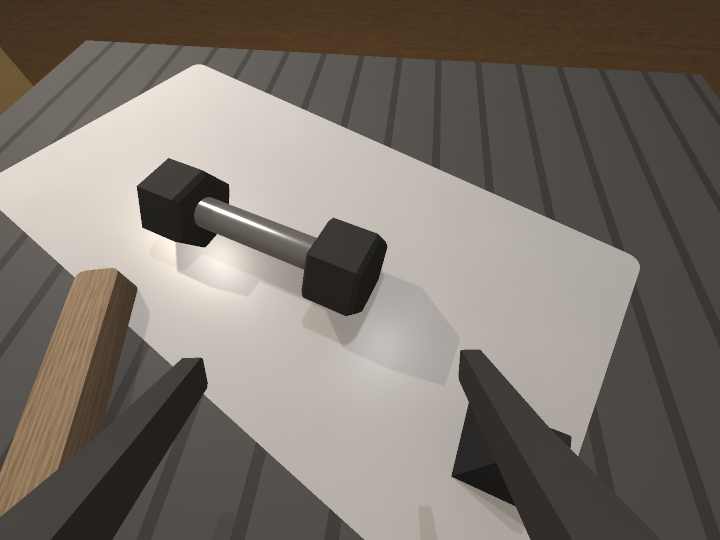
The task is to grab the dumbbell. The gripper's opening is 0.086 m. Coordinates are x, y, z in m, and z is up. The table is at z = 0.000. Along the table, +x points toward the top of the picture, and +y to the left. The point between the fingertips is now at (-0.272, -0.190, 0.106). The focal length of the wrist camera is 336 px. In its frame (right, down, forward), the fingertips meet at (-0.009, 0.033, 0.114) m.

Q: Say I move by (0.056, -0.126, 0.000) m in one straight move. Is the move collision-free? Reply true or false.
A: true

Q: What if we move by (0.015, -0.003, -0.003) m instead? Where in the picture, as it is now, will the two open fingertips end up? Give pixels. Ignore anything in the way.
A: (227, 333) and (460, 326)

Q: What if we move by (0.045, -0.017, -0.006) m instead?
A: (276, 267) and (478, 261)

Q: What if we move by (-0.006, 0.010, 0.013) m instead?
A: (149, 378) and (439, 369)

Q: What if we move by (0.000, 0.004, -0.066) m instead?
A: (250, 406) and (420, 401)
